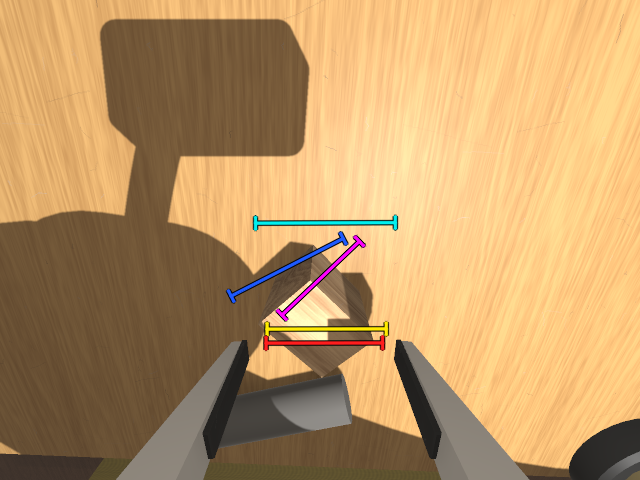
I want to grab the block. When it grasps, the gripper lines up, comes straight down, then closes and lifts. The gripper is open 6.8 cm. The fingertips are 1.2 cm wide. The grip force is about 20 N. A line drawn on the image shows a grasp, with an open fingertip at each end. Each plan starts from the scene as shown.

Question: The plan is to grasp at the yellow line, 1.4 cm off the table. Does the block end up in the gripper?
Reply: No.

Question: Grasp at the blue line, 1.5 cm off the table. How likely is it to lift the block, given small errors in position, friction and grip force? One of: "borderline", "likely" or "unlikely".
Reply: unlikely

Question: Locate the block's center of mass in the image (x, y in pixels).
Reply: (317, 304)
